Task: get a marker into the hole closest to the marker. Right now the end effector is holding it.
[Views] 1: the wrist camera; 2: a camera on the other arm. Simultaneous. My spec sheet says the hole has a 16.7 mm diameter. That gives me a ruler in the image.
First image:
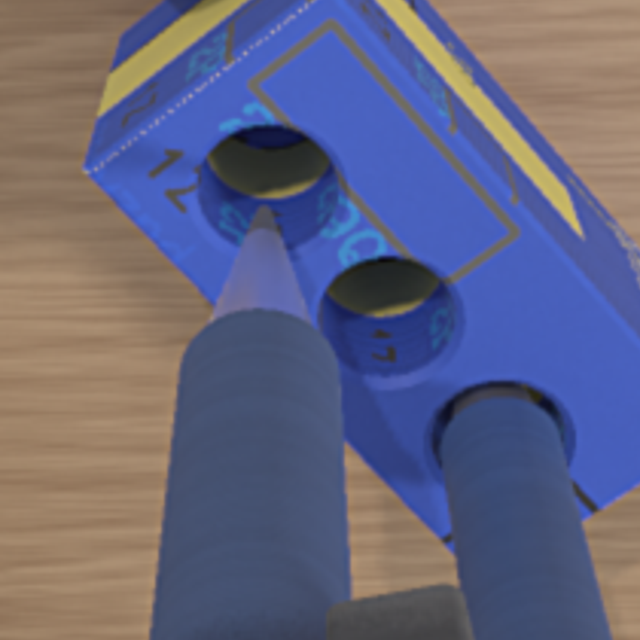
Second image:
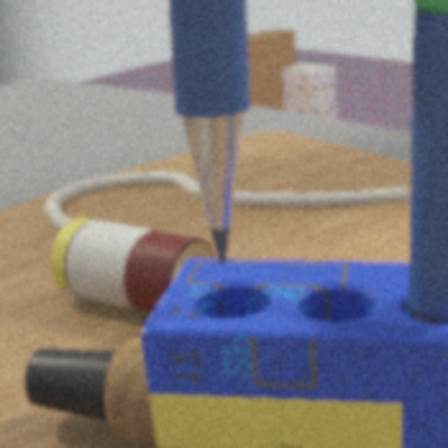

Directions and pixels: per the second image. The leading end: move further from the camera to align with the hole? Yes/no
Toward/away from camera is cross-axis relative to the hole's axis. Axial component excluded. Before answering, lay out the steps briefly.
The second image: leading end at x=222, y=262, hole at x=231, y=298
The first image: leading end at x=263, y=211, hole at x=267, y=193
Let g be the gap along the axis, d the offset away from the second image's camera, and s the offset to the right in the second image
s ≈ -1.3 mm
In the second image it looks 7.7 mm out along the axis: 0.9 g + 0.43 d = 7.7
In the first image it looks 2.0 mm out along the axis: 0.45 g - 0.74 d + 0.49 s = 2.0
Solving: g = 7.9 mm, d = 1.3 mm
So: no
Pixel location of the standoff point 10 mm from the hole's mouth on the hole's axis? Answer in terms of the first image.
x=266, y=235
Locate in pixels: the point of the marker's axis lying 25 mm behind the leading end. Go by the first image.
x=260, y=333
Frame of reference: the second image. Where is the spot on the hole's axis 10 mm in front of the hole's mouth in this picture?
x=228, y=254
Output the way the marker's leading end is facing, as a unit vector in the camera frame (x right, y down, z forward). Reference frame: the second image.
[-0.01, 0.86, 0.51]
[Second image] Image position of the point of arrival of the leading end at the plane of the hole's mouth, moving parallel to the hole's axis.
x=225, y=296
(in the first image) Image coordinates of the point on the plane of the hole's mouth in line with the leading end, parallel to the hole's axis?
x=265, y=179
